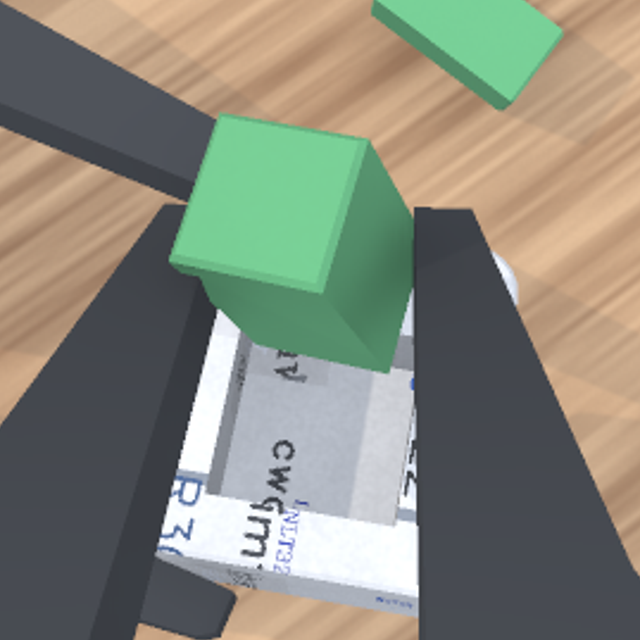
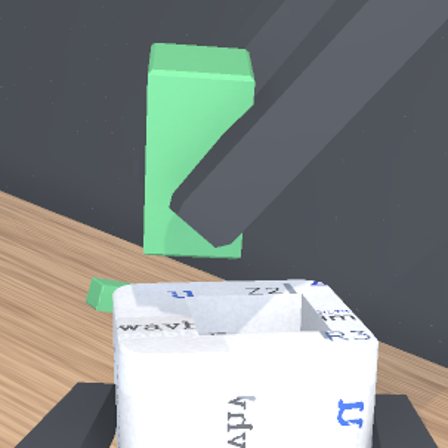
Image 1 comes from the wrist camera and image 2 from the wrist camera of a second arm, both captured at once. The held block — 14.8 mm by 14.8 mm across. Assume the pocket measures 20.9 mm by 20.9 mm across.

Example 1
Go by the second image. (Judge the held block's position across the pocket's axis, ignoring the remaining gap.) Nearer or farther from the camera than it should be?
nearer
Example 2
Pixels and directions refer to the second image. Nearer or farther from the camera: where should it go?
farther
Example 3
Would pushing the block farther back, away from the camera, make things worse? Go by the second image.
No
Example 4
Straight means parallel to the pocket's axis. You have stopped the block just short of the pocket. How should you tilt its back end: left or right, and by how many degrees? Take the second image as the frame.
Left, 3°
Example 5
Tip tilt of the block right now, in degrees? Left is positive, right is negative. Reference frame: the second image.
+3°
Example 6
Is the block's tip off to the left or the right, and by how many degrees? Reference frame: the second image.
The left, 3°
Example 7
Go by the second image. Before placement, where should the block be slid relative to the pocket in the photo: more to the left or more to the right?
It should be slid more to the right.
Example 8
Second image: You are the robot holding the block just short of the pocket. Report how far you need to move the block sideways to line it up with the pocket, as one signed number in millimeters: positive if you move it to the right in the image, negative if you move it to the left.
+10.4 mm
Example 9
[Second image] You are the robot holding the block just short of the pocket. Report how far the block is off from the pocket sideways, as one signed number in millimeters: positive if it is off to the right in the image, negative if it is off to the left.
-10.4 mm
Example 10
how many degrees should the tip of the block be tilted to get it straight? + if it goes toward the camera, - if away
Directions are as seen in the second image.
+14°
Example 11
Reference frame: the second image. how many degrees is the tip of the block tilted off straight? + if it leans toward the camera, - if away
-14°
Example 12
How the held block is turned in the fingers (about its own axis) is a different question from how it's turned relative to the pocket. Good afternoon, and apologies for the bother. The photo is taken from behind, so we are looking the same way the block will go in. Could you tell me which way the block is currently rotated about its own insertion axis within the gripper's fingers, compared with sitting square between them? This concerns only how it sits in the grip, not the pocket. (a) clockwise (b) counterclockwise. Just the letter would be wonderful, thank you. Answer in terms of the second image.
a
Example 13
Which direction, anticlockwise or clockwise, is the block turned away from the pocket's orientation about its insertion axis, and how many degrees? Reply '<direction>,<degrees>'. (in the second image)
clockwise,6
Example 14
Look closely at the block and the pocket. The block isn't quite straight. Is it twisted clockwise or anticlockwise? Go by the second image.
clockwise
